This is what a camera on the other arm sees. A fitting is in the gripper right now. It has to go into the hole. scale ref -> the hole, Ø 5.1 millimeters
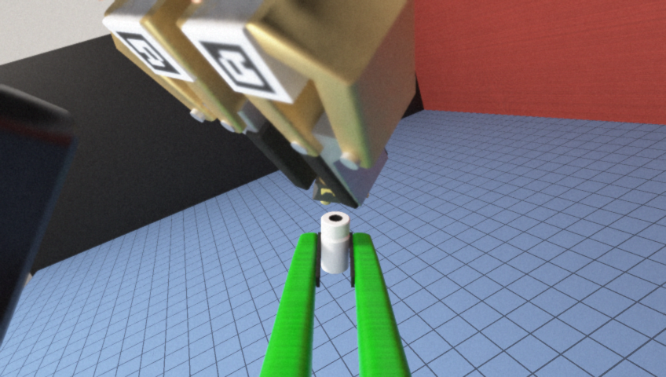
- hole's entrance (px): (335, 218)
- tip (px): (325, 200)
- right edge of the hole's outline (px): (342, 218)
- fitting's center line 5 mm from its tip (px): (327, 192)
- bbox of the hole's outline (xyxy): [329, 214, 342, 221]
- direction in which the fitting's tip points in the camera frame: [-0.14, 0.62, 0.77]
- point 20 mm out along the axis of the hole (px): (336, 170)
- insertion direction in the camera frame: [-0.01, 0.90, 0.43]
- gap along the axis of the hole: 5.9 mm
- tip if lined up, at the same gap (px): (335, 204)
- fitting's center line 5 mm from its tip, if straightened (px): (325, 188)
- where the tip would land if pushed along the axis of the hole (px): (325, 213)

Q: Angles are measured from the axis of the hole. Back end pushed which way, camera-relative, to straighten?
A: Away from the camera.

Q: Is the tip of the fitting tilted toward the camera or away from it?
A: away

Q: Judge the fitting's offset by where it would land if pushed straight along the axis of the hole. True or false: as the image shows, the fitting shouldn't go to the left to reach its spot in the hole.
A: True

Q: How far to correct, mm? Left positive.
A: -3.9 mm

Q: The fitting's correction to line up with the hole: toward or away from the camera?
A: Toward

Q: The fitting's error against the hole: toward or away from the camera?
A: Away

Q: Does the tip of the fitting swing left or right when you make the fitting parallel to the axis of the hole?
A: right
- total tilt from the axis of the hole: 27°
